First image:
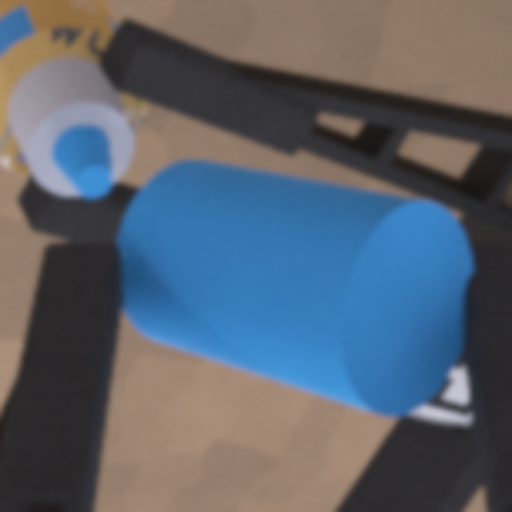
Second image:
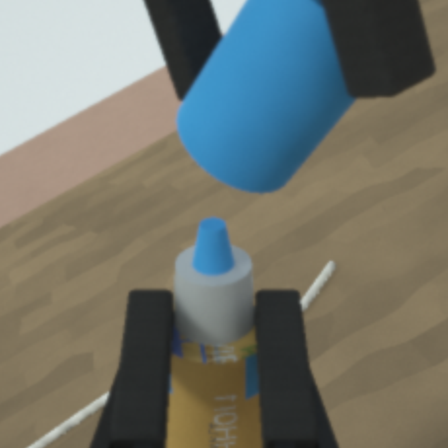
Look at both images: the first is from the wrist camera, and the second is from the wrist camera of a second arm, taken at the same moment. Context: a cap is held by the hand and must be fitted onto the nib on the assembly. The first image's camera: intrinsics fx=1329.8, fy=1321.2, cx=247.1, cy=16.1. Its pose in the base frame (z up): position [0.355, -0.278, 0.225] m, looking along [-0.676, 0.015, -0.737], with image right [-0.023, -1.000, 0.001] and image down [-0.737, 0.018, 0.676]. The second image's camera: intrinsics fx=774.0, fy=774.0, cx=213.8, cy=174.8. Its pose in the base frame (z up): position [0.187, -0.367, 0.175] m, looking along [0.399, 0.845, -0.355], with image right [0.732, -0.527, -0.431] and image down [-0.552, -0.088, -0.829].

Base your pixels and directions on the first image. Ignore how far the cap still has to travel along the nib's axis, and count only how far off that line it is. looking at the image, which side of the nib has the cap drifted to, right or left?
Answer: right

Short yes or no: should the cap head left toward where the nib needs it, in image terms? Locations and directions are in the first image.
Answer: Yes

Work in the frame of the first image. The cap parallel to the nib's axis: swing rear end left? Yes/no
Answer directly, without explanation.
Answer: yes

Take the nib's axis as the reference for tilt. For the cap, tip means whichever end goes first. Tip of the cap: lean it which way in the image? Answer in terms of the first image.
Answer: Right

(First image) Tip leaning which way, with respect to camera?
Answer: Away from the camera.
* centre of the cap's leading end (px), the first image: (183, 249)
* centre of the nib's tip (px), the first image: (94, 182)
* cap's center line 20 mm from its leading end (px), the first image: (323, 285)
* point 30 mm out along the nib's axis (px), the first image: (154, 332)
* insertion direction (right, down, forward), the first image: [-0.30, -0.39, 0.87]
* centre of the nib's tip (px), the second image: (212, 224)
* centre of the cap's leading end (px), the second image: (235, 142)
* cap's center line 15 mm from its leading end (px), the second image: (285, 72)
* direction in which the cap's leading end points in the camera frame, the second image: [-0.45, 0.62, 0.64]
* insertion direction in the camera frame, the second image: [0.02, 0.89, 0.46]
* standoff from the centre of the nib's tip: 17.6 mm
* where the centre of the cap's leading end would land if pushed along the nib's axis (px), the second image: (235, 240)
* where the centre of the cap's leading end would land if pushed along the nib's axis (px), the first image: (145, 170)

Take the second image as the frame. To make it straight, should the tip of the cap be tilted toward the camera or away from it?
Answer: The tip should be tilted 18° toward the camera.
